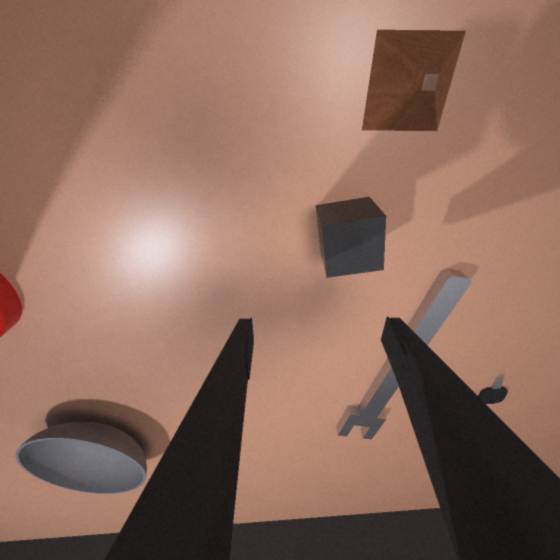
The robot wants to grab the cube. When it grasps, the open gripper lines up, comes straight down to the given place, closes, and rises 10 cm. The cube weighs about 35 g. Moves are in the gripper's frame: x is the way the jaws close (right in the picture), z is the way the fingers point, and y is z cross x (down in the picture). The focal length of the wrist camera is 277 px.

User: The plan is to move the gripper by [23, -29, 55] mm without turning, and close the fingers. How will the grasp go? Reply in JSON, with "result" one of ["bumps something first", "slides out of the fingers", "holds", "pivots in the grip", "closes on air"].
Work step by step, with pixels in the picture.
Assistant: Open fingertips: [295, 233] and [402, 232]
Their height above the table: 14 mm
Way in: clear.
The fingers overlap it by 20 mm from their tips.
Width at the pads: 36 mm
Once gripped, the pads press on it about 5° from head-on.
Weight: about 35 g
Center of mass: [348, 236], 1 mm horizontally from the middle of where it's gripped
The pads can hold that.
Answer: {"result": "holds"}
